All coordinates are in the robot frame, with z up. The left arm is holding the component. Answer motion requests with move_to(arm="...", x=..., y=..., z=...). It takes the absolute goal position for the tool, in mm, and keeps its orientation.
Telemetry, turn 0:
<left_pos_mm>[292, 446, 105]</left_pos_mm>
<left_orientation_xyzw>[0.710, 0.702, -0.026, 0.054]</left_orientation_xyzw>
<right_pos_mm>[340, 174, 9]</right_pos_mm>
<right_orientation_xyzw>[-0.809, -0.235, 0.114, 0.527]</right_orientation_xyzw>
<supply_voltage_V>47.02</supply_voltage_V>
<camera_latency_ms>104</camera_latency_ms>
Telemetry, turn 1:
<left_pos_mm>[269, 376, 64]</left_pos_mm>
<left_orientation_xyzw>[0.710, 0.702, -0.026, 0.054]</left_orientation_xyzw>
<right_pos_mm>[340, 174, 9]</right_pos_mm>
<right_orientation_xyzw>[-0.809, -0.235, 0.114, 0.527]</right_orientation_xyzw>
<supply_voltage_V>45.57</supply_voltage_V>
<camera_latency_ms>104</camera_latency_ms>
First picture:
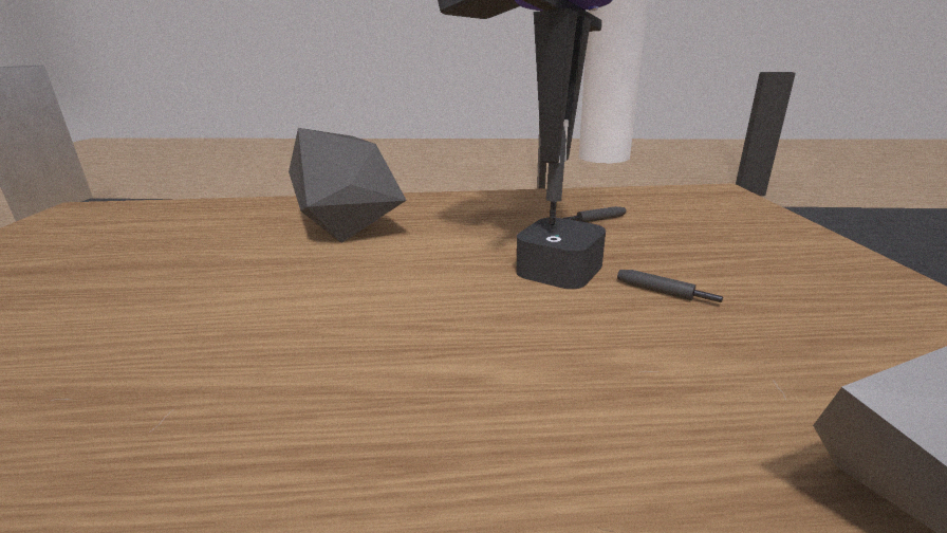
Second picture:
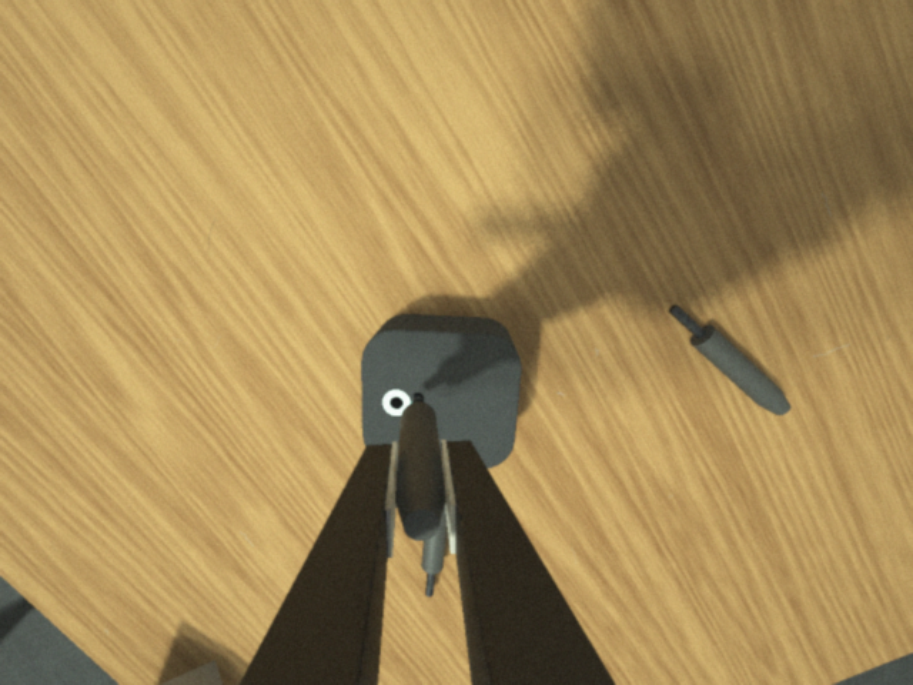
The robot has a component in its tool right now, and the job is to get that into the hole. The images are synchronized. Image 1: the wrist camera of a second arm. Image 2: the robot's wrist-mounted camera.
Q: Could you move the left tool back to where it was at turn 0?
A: move_to(arm="left", x=292, y=446, z=105)
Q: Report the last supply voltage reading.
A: 45.57 V
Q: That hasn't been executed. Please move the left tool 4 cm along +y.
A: move_to(arm="left", x=269, y=416, z=64)
